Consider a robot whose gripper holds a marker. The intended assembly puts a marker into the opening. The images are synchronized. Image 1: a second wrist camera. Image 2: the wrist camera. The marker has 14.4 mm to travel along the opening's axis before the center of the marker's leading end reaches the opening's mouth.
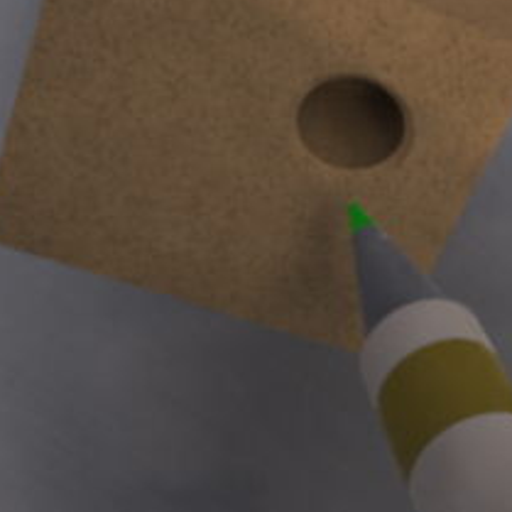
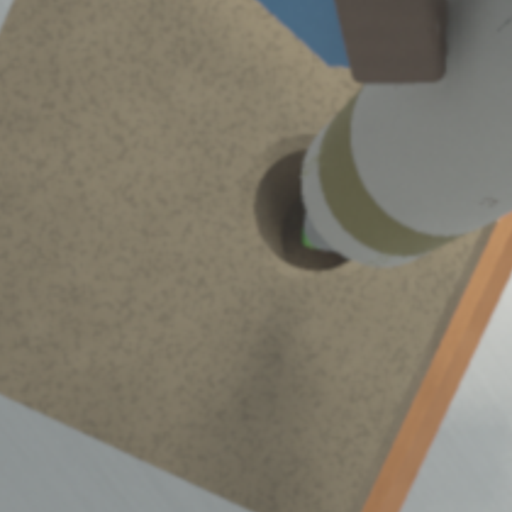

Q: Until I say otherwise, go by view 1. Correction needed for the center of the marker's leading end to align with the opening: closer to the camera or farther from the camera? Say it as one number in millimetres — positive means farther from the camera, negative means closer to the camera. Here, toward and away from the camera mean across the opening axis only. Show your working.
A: Leading end at x=352, y=207, opening at x=349, y=129
Gap along the axis ≈ 14.4 mm
Pushed straight in, it lands at x=359, y=163
Its miss has a component of 31.7 px farther from the camera
Scale that way ≈ 4.78 px/mm
Offset = 31.7 / 4.78 = 6.6 mm
Final answer: -6.6

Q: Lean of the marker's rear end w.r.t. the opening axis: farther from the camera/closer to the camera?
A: closer
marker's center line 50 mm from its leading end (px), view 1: x=440, y=389
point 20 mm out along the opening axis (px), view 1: x=339, y=190
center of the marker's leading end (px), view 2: x=309, y=240
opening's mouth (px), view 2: x=313, y=208
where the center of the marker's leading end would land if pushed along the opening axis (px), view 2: x=320, y=253
